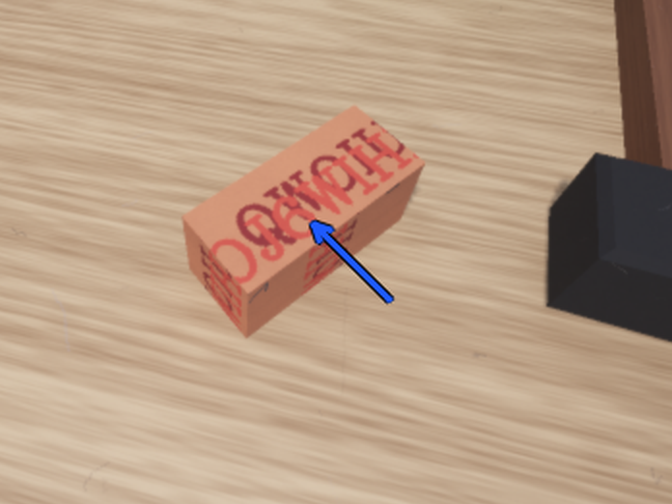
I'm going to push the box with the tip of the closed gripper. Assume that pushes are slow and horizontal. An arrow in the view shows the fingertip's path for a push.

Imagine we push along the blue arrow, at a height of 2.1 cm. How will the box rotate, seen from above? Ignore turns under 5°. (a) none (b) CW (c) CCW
a
